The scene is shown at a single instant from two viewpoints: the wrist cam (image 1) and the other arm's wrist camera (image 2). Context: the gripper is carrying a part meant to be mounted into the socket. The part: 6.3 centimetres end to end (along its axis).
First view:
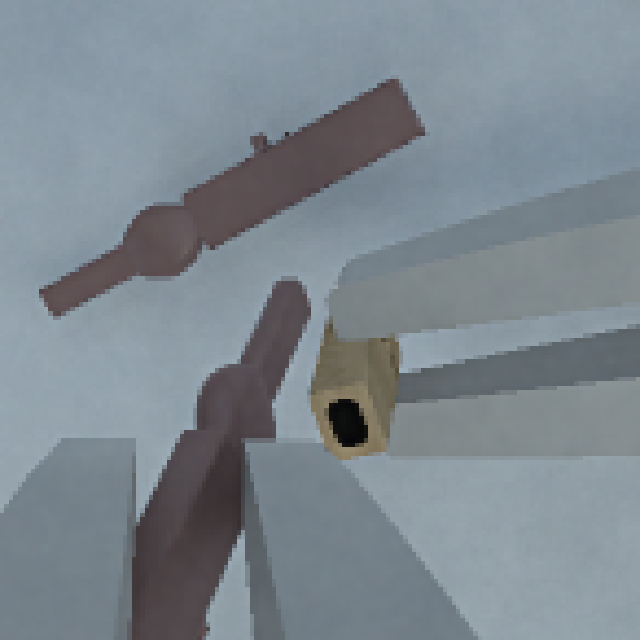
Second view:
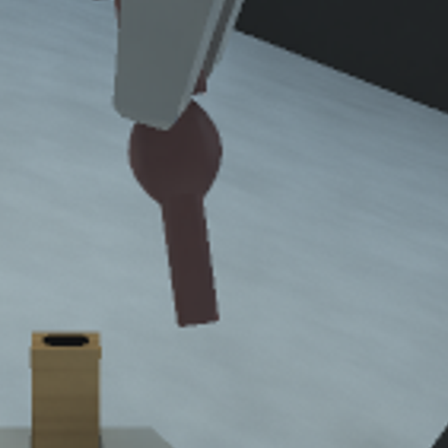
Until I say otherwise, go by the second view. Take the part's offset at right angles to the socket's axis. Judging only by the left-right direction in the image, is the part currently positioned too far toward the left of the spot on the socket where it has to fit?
No
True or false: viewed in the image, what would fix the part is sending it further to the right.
False
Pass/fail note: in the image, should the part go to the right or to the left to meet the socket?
To the left
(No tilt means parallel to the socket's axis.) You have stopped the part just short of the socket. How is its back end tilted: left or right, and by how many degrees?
Left, 9°
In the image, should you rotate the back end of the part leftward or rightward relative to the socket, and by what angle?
Rightward, 9°
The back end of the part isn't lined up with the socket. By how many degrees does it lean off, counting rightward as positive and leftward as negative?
-9°
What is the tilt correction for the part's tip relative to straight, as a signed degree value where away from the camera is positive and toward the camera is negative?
+11°
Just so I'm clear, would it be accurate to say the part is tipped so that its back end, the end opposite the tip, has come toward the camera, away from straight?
No
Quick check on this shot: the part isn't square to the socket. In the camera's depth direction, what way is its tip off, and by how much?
Toward the camera, 11°
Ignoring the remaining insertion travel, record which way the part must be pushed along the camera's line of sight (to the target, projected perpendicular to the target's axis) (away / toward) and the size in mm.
Toward, 1.6 mm
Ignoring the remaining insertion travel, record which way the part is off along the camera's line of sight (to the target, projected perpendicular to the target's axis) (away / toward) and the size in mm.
Away, 1.6 mm
